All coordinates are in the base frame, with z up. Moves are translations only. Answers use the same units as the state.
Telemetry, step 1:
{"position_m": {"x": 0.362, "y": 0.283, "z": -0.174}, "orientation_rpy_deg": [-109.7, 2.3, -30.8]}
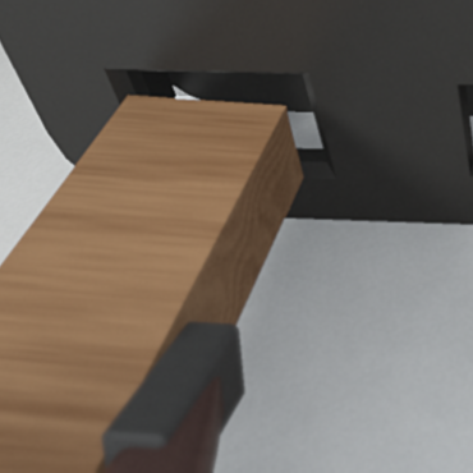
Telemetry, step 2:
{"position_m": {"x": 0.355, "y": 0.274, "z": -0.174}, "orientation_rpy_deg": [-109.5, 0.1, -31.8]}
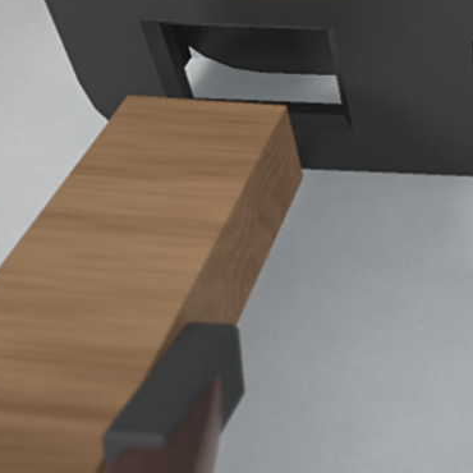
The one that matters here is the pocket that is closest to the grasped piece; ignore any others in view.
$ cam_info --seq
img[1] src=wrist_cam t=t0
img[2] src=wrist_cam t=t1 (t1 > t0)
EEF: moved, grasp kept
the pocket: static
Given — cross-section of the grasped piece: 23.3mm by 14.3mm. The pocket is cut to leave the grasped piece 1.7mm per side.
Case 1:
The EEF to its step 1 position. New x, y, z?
{"x": 0.362, "y": 0.283, "z": -0.174}
